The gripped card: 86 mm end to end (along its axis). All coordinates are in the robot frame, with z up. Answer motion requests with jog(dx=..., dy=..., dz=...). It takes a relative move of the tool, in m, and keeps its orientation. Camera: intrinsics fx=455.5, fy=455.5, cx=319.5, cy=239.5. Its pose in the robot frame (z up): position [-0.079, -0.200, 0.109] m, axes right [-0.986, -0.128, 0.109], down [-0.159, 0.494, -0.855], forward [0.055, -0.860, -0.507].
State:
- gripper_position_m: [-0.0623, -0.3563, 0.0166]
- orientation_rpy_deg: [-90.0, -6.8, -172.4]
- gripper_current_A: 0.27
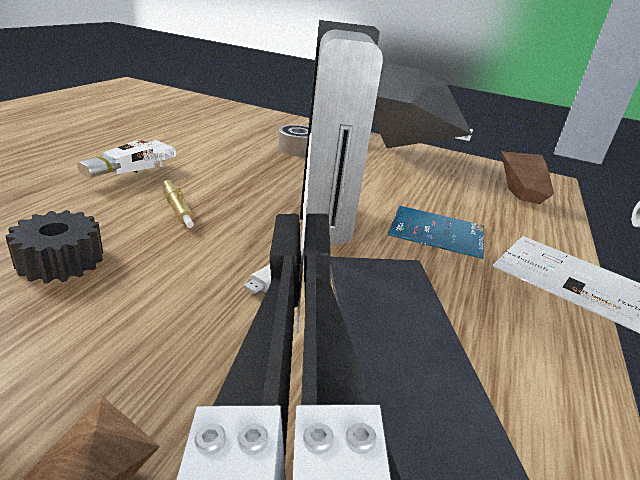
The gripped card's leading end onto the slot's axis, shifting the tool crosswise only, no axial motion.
jog(dx=-0.0163, dy=-0.0022, dz=0.0011)
